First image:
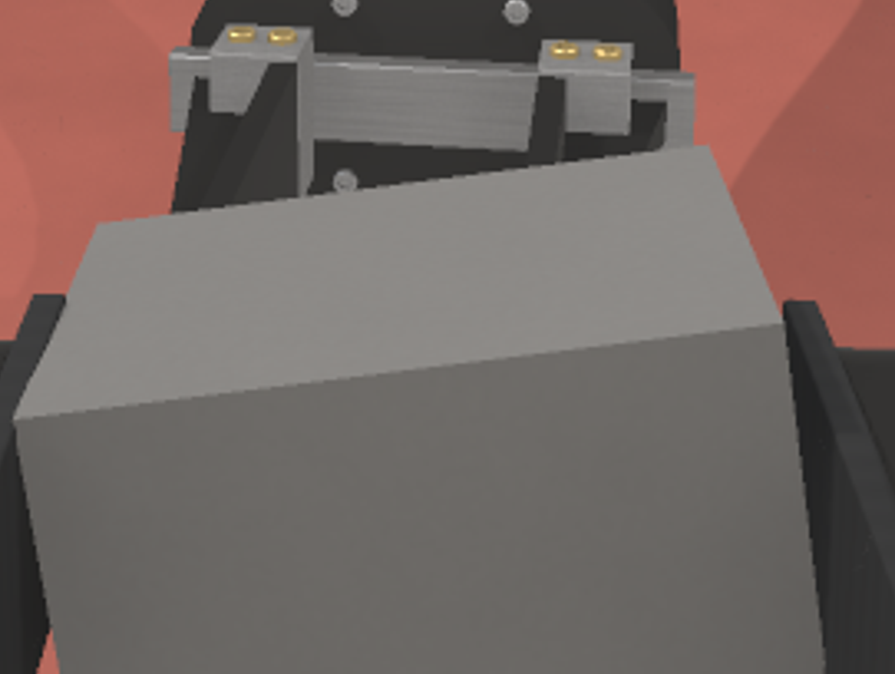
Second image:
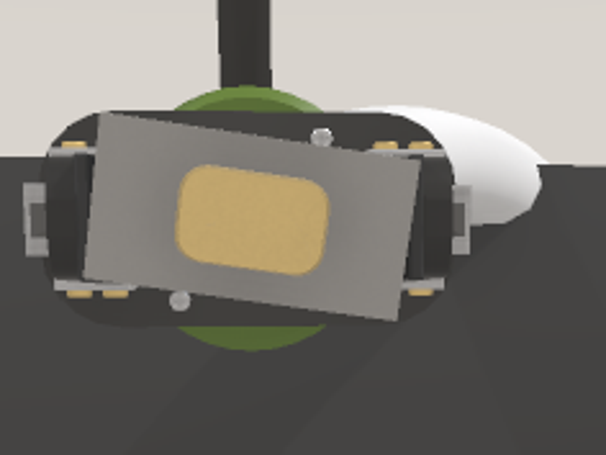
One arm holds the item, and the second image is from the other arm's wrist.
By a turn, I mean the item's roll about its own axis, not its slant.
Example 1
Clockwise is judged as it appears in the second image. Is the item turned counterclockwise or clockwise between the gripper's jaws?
clockwise
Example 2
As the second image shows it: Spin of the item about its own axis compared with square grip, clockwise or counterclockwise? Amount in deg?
clockwise, 8°
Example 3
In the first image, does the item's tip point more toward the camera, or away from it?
away
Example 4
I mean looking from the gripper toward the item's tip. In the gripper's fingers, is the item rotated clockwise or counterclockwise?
counterclockwise
